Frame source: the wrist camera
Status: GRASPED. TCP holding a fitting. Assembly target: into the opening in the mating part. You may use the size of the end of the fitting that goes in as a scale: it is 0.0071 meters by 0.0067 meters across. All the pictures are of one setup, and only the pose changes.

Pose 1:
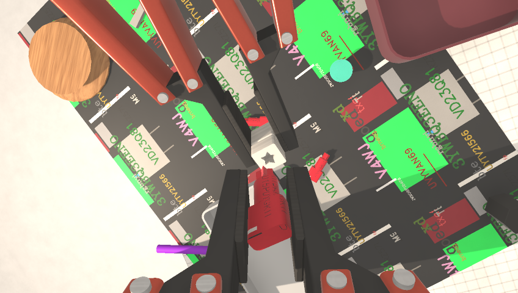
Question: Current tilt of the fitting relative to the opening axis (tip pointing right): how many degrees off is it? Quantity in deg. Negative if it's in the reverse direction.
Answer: 0.0
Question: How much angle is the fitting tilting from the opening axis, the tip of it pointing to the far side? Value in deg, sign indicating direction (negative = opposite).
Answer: 0.0
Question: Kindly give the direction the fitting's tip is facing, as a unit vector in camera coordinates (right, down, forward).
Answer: [-0.03, -0.53, 0.85]

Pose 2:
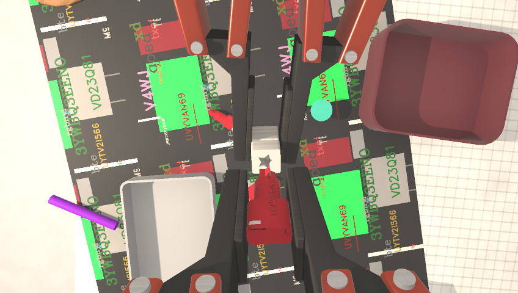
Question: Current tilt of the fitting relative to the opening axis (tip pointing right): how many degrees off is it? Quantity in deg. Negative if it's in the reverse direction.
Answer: -0.1
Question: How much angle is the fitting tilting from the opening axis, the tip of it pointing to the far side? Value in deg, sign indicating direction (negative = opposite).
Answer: 0.0
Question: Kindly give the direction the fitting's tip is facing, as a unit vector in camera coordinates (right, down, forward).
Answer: [0.00, -0.51, 0.86]

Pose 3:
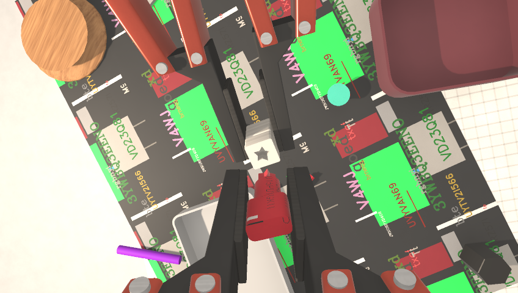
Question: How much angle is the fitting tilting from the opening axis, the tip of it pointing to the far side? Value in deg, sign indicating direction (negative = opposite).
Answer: 5.1
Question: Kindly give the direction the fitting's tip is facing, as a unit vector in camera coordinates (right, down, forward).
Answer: [0.00, -0.39, 0.92]

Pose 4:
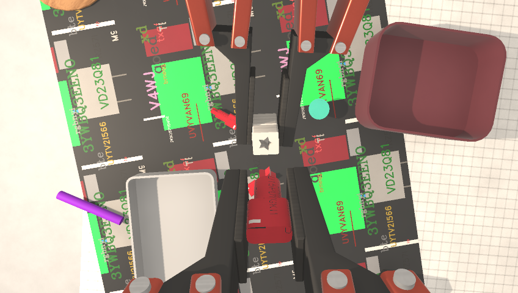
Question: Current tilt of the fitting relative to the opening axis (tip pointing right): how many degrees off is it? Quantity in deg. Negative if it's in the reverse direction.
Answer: 0.0
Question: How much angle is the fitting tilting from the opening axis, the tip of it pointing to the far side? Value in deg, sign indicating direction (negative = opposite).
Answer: 0.0
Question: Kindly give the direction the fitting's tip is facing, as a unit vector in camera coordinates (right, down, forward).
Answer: [0.00, -0.49, 0.87]
